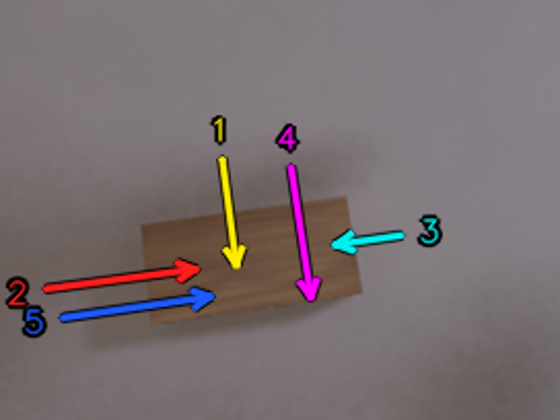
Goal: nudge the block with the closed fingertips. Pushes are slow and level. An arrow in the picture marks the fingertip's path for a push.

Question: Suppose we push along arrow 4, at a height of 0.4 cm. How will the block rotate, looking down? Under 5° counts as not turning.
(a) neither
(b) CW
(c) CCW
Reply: b
